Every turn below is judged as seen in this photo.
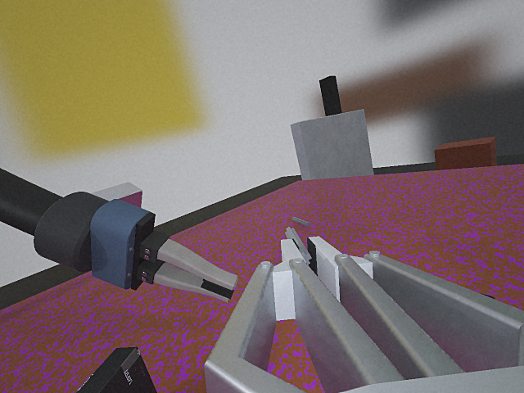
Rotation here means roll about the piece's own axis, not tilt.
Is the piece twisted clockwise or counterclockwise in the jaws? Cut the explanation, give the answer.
counterclockwise
